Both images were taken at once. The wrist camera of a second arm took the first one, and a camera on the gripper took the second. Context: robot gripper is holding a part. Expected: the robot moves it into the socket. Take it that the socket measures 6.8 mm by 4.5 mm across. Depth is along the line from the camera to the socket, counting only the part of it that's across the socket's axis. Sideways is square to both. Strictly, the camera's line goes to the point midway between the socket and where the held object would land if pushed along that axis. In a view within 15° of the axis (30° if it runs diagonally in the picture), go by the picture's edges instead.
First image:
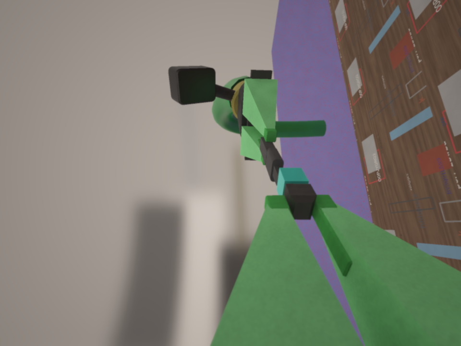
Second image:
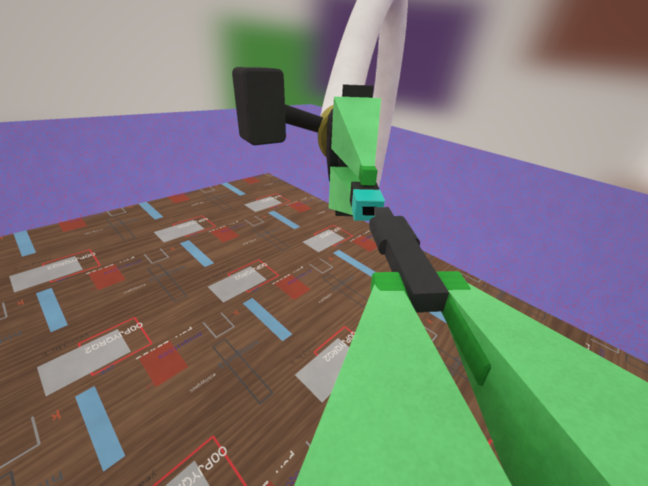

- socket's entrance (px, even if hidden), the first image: (288, 178)
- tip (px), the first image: (281, 180)
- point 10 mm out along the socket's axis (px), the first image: (284, 168)
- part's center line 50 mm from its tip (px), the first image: (266, 146)
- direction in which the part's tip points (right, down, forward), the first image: [0.01, 0.47, -0.88]
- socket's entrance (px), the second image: (369, 211)
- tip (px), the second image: (380, 211)
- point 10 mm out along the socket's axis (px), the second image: (372, 222)
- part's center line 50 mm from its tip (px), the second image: (420, 287)
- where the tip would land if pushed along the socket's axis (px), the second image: (379, 206)
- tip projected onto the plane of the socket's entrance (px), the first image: (282, 185)
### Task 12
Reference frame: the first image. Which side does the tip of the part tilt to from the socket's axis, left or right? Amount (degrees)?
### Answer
right, 2°
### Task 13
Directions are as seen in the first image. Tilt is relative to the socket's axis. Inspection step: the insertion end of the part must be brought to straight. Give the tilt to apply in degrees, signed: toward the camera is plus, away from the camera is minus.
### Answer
-2°
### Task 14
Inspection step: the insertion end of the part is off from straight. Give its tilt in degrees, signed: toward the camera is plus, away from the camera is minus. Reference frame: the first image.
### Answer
2°
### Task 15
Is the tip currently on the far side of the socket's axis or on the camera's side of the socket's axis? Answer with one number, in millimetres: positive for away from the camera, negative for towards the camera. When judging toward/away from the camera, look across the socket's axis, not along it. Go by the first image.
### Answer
2.8
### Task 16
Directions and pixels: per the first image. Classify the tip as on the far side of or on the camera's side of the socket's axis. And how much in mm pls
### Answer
far side, 2.8 mm
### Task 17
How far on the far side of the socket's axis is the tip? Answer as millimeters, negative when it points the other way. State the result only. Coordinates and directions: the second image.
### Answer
-0.2
